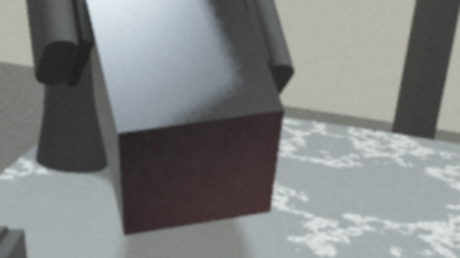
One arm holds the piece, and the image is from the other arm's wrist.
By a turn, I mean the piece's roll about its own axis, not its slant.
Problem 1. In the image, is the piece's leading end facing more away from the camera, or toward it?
toward

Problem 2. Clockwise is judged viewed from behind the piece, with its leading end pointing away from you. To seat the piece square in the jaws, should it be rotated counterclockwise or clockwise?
counterclockwise
